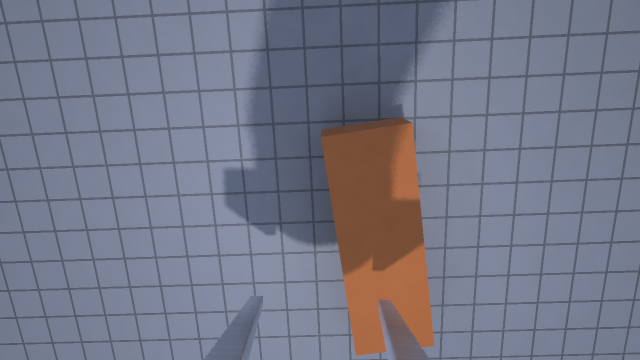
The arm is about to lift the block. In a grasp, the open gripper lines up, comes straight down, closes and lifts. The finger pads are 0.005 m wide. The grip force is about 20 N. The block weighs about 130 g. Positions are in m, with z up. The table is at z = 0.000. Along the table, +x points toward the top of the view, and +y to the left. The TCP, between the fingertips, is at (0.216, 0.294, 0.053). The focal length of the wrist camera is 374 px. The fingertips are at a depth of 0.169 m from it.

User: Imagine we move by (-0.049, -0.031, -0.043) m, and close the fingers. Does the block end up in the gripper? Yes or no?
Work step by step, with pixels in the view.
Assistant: Open fingertips: (329, 332) and (417, 334)
Their height above the table: 0.010 m
Way in: clear.
The fingers overlap it by 0.018 m from their tips.
They meet a corner or a slope.
That's too steep for friction to hold.
Answer: No

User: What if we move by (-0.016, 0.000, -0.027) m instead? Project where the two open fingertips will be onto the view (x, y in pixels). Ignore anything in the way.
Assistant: (272, 298) and (370, 301)

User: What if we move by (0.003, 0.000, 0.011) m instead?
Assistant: (258, 307) and (382, 311)
